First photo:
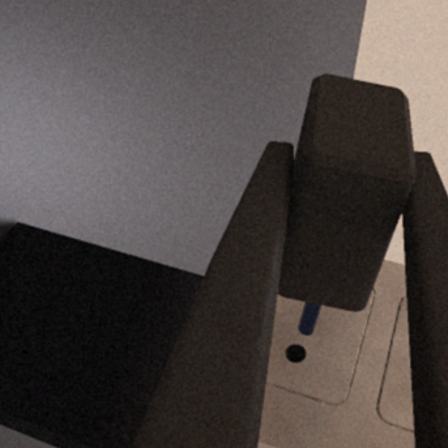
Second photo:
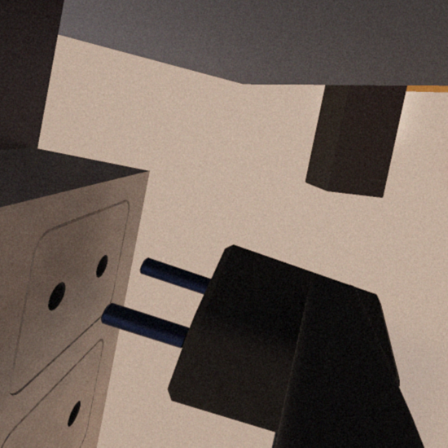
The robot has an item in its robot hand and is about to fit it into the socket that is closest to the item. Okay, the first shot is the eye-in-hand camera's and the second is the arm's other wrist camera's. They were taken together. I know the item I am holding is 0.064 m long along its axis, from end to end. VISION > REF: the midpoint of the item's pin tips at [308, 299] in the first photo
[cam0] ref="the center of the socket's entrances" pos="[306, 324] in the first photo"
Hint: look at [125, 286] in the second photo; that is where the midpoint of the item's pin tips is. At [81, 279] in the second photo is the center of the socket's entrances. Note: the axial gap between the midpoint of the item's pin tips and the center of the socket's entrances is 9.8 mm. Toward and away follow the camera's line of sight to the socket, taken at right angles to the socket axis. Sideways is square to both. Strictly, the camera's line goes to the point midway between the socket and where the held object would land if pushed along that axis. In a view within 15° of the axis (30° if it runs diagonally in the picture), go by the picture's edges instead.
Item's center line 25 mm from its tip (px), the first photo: [326, 237]
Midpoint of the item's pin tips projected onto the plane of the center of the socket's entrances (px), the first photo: [307, 321]
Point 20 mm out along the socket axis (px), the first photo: [307, 277]
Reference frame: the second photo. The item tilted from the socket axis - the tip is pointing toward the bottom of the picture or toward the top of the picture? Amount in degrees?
7.4 degrees up
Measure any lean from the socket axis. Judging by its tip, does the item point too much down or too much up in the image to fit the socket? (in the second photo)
up
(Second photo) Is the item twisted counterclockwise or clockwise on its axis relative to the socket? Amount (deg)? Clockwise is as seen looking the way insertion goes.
12.7 degrees counterclockwise
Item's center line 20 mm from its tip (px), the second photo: [206, 312]
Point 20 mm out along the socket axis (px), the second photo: [167, 295]
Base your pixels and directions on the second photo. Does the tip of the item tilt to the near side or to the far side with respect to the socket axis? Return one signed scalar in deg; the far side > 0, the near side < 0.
-5.8
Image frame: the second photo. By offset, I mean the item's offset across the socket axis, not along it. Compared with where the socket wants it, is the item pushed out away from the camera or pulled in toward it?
Pushed out
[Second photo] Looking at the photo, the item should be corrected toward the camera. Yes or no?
Yes
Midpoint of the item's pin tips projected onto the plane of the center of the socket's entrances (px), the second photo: [84, 278]
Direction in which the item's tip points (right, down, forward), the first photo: [-0.15, 0.82, 0.55]
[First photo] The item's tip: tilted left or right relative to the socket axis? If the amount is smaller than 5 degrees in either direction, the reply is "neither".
Left
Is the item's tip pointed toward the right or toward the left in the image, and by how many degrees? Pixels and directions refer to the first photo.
Toward the left, 9.4°
